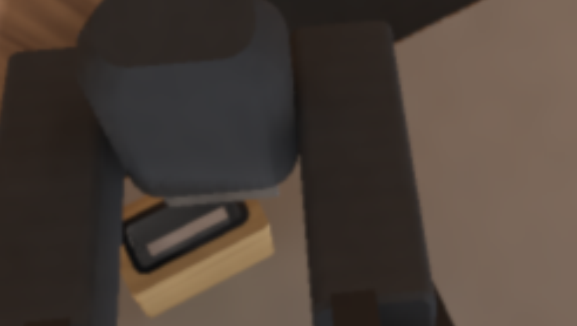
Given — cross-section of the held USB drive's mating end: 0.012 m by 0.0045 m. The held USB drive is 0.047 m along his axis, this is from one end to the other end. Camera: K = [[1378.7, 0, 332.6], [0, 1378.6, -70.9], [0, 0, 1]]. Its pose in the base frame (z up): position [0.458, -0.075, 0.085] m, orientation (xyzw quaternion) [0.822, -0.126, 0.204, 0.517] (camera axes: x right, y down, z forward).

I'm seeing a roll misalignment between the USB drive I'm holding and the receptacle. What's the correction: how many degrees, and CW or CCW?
23° CCW
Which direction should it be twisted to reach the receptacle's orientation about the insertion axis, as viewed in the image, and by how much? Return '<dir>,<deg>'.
counterclockwise,23
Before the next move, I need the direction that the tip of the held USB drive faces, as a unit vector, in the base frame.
[0.01, -1.00, -0.01]
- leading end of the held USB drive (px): [222, 181]
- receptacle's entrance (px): [183, 222]
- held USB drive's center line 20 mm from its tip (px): [205, 127]
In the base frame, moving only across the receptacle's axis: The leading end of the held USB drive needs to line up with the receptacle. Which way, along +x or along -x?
-x
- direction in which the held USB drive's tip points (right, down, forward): [0.01, 0.42, 0.91]
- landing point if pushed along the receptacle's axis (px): [228, 204]
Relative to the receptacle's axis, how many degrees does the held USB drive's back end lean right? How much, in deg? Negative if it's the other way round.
0
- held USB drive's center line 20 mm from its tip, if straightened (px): [205, 126]
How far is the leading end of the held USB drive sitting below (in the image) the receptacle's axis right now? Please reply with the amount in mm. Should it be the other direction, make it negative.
-2.1
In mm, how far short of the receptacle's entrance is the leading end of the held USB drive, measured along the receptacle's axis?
Hard to tell when looking along the axis: probably 5 to 22 mm. A look from the side would settle it.
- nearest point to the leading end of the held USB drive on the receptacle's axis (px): [174, 201]
